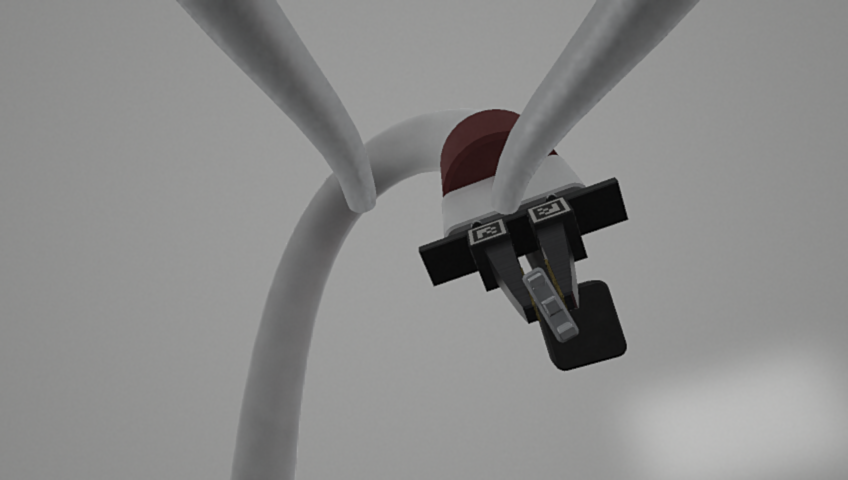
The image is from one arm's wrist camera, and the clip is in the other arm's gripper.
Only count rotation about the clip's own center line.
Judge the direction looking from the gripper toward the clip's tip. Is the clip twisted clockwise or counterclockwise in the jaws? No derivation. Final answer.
Clockwise
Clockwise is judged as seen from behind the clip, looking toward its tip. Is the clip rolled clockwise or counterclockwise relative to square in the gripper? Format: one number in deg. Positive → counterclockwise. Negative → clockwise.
-11
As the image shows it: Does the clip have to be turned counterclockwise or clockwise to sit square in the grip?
Clockwise
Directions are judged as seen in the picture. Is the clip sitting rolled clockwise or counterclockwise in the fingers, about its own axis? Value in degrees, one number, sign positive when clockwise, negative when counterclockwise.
-11
